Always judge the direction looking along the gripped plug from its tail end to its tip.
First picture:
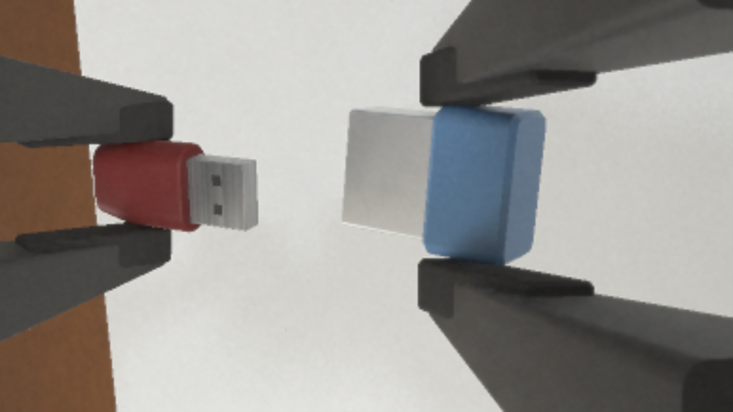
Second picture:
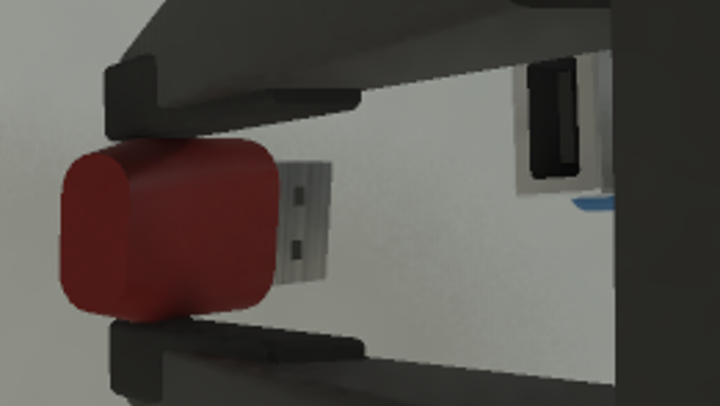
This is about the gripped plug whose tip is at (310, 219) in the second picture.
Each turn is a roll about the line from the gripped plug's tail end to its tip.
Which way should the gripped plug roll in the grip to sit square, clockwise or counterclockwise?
Counterclockwise
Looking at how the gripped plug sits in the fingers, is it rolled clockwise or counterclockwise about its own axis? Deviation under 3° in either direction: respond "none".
Clockwise
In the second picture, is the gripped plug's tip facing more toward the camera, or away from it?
Away
